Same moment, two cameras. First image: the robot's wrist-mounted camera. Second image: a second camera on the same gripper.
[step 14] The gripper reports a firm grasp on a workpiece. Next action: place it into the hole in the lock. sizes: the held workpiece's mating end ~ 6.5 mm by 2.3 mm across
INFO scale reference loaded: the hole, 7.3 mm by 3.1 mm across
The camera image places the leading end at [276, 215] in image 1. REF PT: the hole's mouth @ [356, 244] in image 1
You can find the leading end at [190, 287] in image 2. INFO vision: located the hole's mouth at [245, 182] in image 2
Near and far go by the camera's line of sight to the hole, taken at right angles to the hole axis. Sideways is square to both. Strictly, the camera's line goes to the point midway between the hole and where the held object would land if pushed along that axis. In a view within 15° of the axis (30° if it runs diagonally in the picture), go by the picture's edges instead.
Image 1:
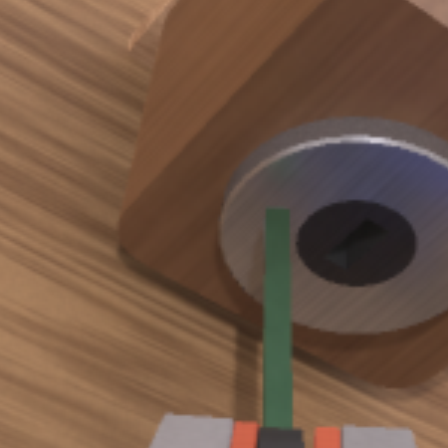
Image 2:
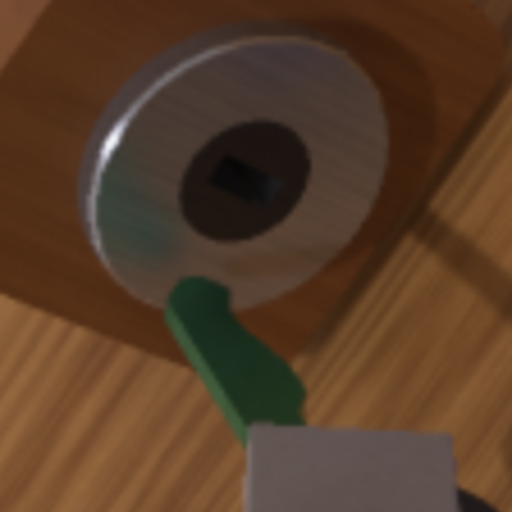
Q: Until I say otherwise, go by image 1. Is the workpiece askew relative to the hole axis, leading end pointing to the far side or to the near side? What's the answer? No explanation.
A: Far side
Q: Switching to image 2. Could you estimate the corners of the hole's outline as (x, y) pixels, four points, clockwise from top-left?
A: [225, 153], [285, 182], [265, 209], [205, 181]
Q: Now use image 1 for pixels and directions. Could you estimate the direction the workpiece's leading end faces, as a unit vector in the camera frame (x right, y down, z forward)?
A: [0.00, -0.52, 0.85]
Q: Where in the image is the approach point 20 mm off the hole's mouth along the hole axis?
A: [352, 395]
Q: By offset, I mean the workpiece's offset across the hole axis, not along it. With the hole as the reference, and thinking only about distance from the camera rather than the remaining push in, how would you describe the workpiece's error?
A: Closer to the camera than the target
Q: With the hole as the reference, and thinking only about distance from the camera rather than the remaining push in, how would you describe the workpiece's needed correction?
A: Further from the camera
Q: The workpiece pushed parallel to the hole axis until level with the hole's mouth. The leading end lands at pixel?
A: [278, 197]
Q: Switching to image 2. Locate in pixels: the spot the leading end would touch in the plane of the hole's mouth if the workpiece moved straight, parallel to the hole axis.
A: [178, 271]
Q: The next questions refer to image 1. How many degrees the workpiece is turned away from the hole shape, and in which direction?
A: 35° counterclockwise
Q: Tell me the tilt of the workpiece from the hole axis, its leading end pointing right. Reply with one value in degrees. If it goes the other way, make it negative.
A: -3
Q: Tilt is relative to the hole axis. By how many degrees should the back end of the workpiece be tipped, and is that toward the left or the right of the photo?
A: 3°, toward the left.
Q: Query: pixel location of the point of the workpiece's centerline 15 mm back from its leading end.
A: [276, 320]
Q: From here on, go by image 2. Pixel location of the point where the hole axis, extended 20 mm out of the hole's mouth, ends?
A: [347, 304]
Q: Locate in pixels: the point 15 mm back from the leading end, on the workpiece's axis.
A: [249, 378]
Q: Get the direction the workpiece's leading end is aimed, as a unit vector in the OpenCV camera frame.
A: [-0.37, -0.28, 0.89]
